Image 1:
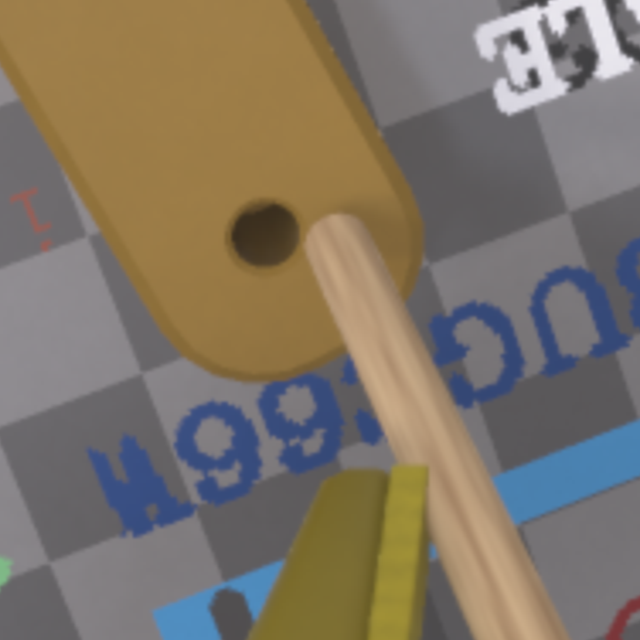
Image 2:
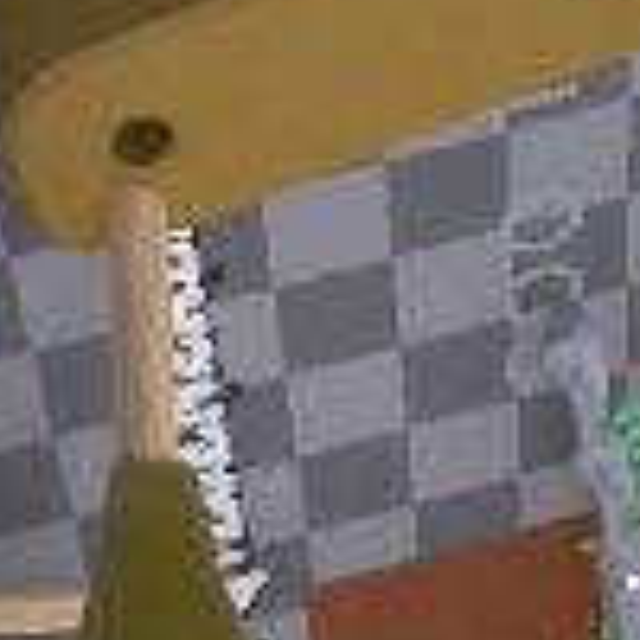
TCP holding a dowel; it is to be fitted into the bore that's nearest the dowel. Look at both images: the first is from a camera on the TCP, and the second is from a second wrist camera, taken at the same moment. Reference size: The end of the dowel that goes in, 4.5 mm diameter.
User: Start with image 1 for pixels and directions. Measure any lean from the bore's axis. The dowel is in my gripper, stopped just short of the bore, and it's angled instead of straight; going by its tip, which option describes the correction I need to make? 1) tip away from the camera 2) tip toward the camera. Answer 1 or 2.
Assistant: 1
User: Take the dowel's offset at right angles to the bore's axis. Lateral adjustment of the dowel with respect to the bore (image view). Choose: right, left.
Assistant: Left
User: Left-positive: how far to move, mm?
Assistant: 4.4 mm
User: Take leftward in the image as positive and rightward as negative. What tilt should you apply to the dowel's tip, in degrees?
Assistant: -2°
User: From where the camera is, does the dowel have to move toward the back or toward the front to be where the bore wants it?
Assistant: front
